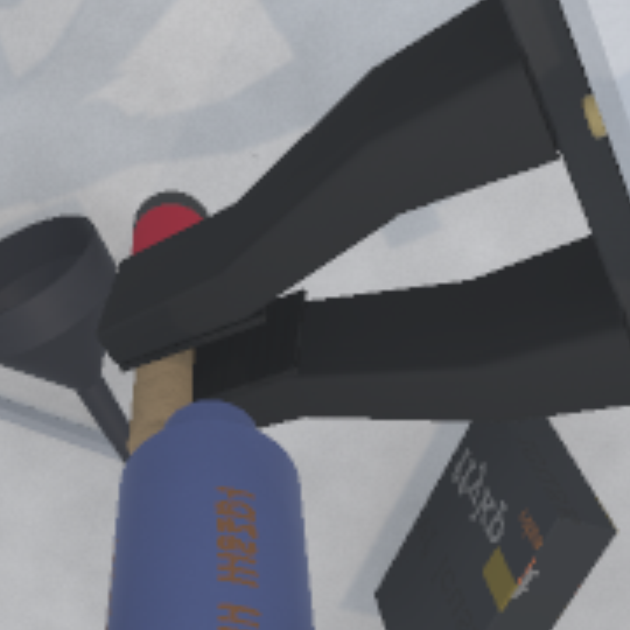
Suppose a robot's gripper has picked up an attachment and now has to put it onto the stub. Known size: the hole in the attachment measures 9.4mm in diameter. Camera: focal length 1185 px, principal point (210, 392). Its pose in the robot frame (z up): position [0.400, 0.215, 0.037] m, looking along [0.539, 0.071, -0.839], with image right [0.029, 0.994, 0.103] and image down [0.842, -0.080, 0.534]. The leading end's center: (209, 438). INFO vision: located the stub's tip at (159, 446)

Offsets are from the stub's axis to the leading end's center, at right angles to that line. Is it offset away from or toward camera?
Toward

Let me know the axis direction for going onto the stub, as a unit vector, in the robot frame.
[-0.04, 0.10, -0.99]

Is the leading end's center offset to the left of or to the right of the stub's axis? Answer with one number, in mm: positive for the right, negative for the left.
6.8

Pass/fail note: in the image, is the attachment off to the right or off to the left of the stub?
Off to the right

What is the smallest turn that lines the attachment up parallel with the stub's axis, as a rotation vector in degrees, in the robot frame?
[0, 0, 0]

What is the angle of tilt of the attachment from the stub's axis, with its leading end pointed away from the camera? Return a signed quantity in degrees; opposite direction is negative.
0

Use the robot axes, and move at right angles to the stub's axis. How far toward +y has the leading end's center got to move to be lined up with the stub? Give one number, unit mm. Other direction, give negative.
-6.8

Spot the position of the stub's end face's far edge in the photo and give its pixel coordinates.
(159, 470)

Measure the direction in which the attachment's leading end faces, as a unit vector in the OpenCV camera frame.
[0.00, -0.57, 0.82]

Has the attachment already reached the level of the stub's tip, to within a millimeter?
yes

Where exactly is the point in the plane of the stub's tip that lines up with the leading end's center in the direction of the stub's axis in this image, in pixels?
(209, 437)

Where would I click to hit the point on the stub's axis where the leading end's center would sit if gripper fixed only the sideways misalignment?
(159, 446)
